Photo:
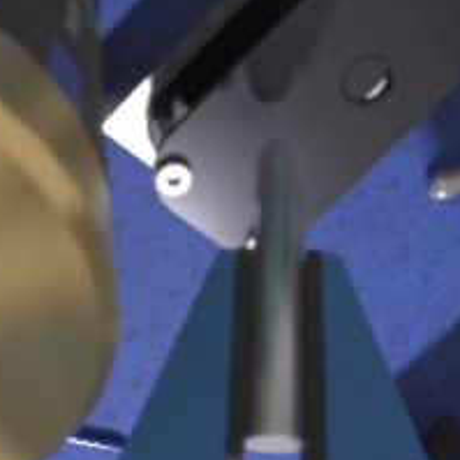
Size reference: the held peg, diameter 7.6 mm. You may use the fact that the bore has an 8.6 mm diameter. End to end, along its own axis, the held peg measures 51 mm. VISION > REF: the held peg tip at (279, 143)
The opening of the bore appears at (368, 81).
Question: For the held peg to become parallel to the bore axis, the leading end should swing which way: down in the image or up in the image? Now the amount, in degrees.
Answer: 22 deg down

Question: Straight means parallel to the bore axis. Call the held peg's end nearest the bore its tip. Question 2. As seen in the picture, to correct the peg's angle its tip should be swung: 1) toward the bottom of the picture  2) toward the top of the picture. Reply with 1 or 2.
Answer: 1

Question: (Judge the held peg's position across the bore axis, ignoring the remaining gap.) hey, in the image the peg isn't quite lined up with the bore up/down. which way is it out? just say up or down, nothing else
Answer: down

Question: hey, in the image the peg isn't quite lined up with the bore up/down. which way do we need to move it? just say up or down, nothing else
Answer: up

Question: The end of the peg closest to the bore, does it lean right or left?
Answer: It leans right.

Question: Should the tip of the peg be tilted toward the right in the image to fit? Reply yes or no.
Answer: no

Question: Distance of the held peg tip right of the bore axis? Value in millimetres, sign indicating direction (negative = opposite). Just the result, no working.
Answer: -18

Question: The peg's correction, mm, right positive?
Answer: 18 mm

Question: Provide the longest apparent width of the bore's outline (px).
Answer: 49

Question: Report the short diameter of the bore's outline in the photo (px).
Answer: 42

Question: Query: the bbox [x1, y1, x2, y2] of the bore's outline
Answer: [345, 58, 391, 104]

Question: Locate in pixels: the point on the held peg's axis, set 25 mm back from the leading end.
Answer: (277, 273)

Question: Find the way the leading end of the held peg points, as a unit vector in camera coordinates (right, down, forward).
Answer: [0.03, -0.77, 0.64]

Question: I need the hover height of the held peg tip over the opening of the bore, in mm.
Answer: 8

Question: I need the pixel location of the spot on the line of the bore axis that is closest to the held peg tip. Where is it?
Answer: (384, 98)

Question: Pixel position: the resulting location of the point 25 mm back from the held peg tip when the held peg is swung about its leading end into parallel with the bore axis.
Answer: (323, 224)

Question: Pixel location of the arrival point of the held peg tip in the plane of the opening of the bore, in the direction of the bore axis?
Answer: (268, 124)
